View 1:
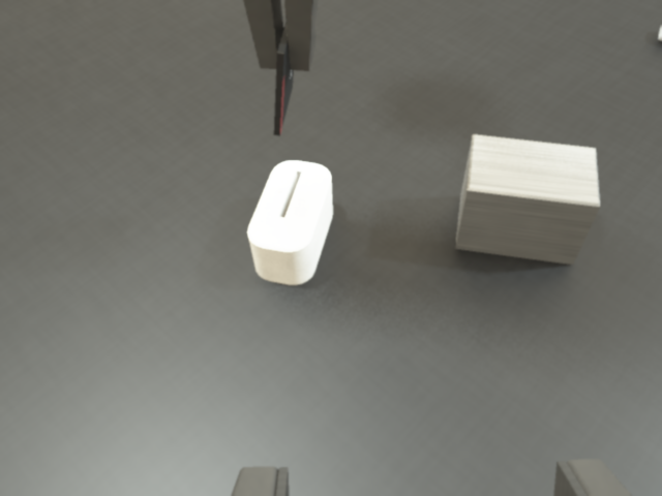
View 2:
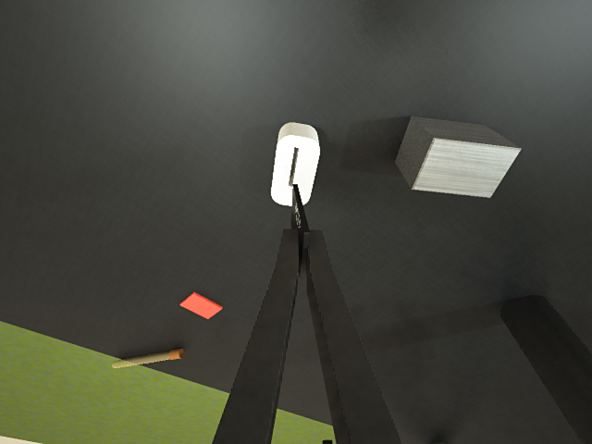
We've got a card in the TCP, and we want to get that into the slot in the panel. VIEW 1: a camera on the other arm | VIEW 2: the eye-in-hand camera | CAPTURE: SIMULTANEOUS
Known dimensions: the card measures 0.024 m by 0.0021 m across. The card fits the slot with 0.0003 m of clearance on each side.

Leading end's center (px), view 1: (283, 110)
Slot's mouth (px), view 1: (290, 193)
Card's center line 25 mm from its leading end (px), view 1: (286, 47)
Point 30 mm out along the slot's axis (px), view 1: (283, 134)
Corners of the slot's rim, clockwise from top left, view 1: (296, 170), (302, 171), (284, 218), (277, 217)
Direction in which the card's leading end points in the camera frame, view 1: [-0.11, 0.58, 0.81]
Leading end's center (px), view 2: (293, 207)
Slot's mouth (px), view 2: (293, 167)
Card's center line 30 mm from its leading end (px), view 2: (303, 254)
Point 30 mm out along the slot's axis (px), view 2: (292, 196)
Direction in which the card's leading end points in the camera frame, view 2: [-0.13, -0.62, 0.77]
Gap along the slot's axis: 40 mm
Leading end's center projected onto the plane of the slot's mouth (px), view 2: (294, 167)
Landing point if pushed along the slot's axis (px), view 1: (293, 192)
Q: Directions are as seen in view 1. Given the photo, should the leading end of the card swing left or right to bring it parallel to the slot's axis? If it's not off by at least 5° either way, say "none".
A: Right
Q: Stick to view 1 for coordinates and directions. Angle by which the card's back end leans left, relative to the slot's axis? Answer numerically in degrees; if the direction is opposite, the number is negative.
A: -7
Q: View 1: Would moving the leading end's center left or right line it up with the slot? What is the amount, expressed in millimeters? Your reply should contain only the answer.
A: Left, 1 mm
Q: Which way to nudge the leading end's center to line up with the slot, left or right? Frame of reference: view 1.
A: Left
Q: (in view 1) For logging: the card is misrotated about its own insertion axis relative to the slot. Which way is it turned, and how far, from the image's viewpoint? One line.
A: counterclockwise 6 degrees
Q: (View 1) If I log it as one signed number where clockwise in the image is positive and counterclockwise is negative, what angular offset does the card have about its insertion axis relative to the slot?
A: -6°
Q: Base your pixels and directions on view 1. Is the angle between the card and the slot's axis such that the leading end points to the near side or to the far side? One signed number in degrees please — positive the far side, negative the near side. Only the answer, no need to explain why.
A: 3
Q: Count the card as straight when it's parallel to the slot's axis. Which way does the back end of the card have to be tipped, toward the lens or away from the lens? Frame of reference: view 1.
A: Away from the lens
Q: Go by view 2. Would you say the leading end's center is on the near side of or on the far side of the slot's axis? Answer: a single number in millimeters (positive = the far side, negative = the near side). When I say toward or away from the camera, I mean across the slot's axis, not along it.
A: -1
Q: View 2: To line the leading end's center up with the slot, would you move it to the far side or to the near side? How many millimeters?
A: Far side, 1 mm
